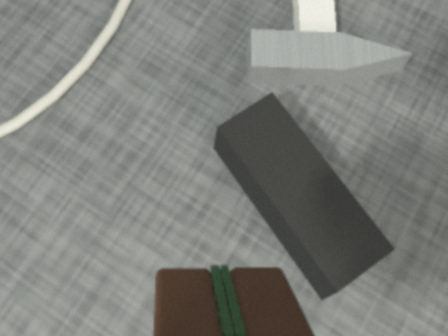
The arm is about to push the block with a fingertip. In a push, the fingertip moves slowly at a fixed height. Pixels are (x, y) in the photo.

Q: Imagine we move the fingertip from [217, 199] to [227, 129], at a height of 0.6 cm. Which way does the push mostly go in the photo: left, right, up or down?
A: up

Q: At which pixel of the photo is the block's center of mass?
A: [296, 194]

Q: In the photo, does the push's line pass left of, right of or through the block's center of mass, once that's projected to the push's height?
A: Left of it

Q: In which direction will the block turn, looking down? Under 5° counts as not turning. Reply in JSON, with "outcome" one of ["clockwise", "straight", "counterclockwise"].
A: {"outcome": "clockwise"}
